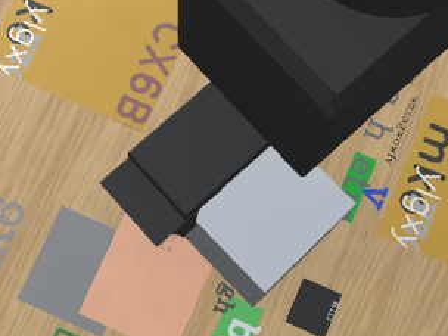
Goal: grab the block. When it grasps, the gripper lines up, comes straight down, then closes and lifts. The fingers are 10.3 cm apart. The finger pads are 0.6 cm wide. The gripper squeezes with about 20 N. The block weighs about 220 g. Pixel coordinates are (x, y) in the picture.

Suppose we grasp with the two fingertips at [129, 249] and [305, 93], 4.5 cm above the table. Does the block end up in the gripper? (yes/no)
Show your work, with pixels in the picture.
Way in: clear.
The fingers overlap it by 2.7 cm from their tips.
Width at the pads: 5.1 cm
Once gripped, the pads press on it head-on.
Weight: about 220 g
Center of mass: [248, 206], 2.0 cm horizontally from the middle of where it's gripped
The pads can hold that.
Answer: yes
